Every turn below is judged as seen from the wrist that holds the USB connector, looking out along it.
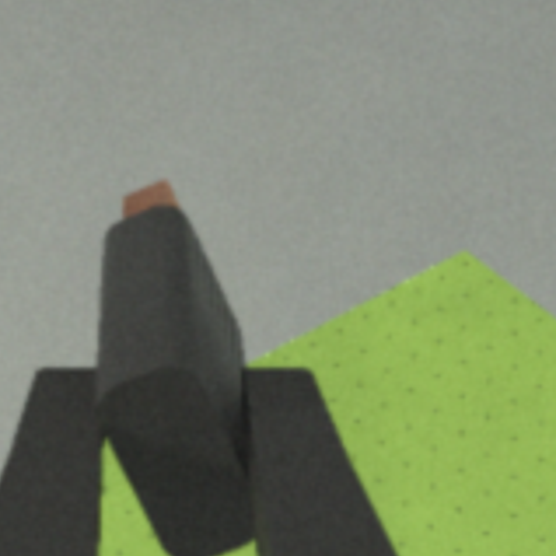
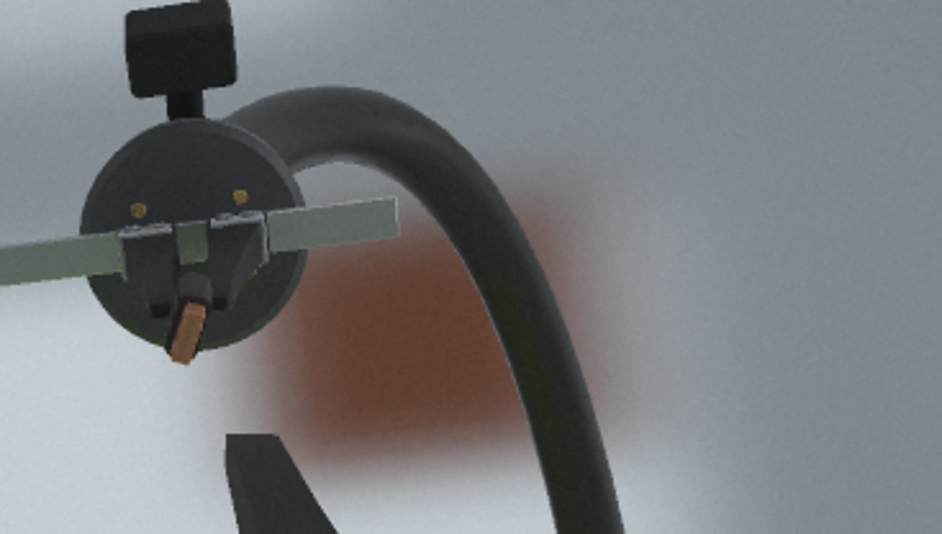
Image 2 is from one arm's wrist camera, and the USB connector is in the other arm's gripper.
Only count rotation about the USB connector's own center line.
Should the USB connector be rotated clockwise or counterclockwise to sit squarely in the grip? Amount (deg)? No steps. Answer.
Clockwise, 24.4 degrees

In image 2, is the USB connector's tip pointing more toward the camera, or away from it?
Toward
